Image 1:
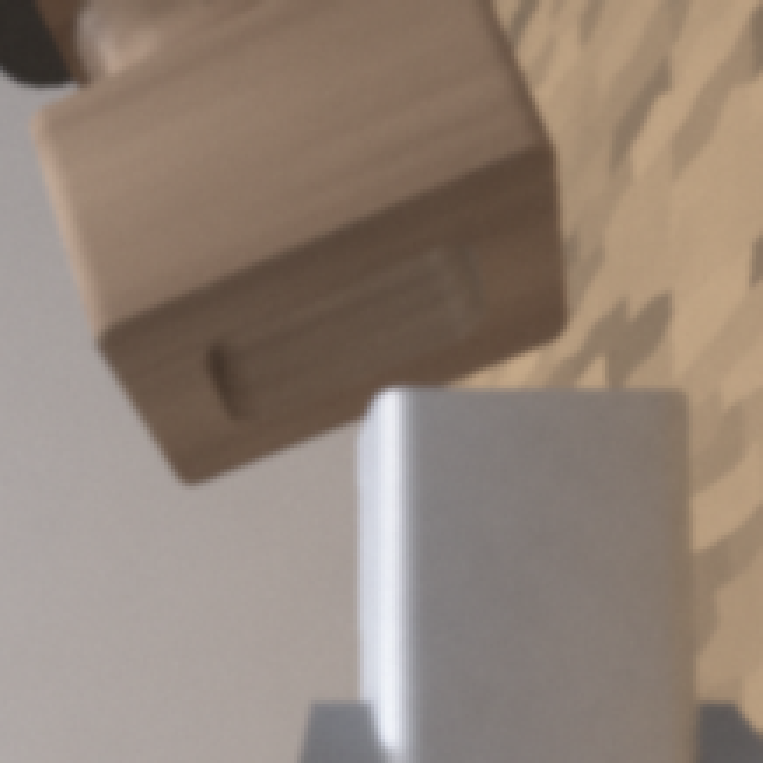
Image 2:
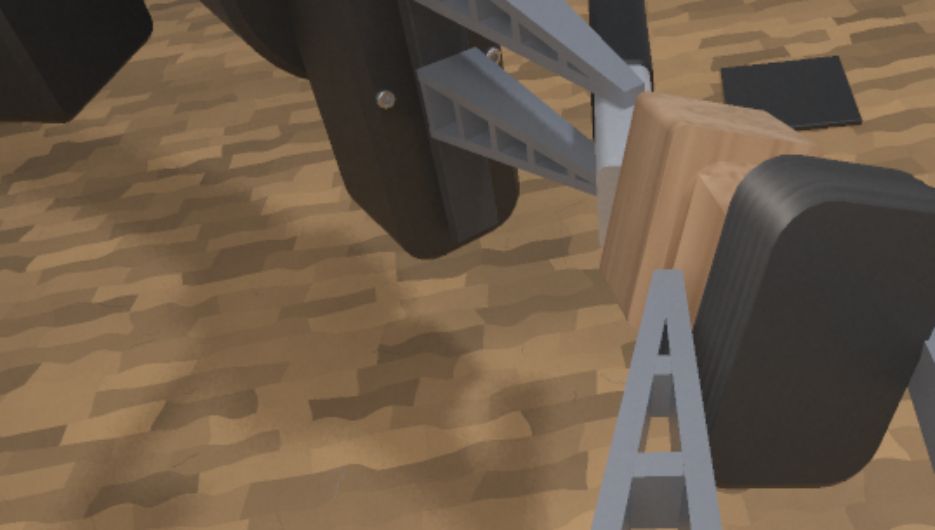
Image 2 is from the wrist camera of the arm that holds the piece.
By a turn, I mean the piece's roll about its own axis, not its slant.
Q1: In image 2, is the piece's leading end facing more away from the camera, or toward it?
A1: Away
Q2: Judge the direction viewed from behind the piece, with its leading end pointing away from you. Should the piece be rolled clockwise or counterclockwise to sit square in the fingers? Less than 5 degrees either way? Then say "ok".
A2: Counterclockwise
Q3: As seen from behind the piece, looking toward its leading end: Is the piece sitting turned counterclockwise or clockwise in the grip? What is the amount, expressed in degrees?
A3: 12 degrees clockwise
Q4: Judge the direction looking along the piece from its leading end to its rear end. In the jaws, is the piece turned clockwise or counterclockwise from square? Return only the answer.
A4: Counterclockwise
